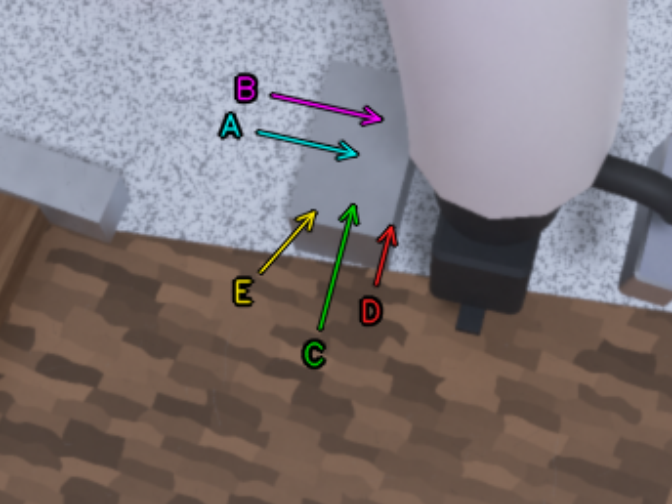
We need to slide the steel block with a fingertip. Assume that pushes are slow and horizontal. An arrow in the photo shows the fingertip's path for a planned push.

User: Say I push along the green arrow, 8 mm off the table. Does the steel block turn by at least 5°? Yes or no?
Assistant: No
